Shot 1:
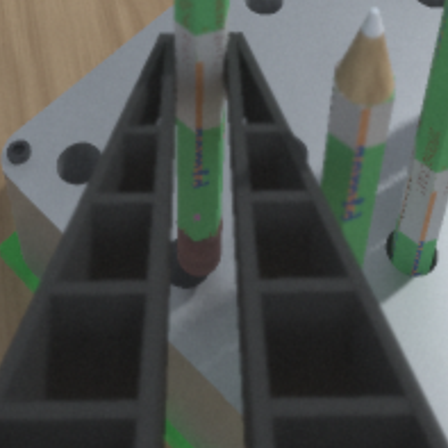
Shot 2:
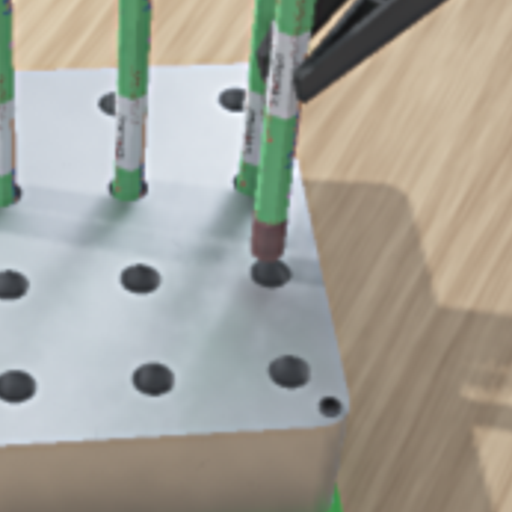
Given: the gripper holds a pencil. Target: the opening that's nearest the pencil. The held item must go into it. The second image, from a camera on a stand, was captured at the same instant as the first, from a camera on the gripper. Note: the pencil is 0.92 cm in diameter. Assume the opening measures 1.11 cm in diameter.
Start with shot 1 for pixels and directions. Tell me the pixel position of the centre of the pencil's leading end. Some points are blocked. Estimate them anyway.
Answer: [199, 256]
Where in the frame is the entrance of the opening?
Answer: [186, 261]
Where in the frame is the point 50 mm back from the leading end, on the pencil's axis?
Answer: [200, 109]
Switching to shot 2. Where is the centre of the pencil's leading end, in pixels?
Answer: [266, 252]
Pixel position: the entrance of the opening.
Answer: [270, 272]
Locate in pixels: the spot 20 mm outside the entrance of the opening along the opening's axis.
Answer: [276, 219]
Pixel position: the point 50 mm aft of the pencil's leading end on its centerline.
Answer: [283, 106]
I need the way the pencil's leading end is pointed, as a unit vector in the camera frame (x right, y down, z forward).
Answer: [-0.06, 0.68, 0.73]
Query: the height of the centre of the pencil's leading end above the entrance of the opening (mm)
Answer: 4.8 mm
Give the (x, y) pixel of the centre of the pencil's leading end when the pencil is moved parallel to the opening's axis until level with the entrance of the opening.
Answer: [265, 264]
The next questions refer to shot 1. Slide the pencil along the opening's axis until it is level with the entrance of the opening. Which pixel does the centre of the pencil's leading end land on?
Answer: [199, 268]
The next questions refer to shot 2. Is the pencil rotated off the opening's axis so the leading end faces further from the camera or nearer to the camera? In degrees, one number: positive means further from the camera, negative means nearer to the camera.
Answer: -1
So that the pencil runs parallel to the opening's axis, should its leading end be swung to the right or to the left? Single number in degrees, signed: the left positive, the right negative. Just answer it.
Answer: 0
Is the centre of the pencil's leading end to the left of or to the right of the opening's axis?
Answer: Left
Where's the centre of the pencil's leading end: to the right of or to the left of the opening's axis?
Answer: Left
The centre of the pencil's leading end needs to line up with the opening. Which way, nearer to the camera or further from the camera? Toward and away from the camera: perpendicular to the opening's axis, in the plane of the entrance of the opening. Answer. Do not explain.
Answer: Nearer
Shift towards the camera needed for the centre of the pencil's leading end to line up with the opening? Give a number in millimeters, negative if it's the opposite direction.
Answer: 2.7
